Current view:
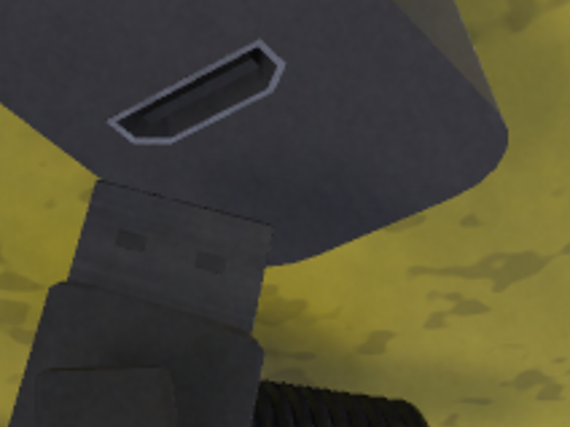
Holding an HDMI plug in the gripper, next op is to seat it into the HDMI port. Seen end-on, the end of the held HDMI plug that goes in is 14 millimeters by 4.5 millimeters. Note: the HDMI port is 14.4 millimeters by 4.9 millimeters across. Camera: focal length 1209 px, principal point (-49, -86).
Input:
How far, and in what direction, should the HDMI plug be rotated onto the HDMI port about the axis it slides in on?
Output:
35.7 degrees counterclockwise
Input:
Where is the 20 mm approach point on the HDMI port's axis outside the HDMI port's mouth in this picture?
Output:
(237, 311)
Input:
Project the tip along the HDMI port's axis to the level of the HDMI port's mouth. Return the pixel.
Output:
(169, 114)
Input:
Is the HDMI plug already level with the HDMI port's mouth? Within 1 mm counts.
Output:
No
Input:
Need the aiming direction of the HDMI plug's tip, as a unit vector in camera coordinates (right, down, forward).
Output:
[0.32, -0.81, 0.49]
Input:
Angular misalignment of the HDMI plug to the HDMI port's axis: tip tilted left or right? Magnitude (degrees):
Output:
21.2° right
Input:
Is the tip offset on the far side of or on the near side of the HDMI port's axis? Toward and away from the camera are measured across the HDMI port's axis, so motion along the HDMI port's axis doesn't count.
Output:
Far side
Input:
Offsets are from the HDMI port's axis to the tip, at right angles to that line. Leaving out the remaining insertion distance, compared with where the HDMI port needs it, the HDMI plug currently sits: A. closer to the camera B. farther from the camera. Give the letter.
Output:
B
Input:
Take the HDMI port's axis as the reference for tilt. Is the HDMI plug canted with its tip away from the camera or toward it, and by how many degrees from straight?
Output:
Tip toward the camera, 13.9°
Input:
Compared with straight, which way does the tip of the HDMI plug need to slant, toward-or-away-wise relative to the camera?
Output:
Away from the camera
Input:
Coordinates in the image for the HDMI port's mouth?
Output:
(201, 99)
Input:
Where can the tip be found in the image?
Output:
(183, 210)
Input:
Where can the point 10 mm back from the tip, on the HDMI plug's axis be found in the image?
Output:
(153, 333)
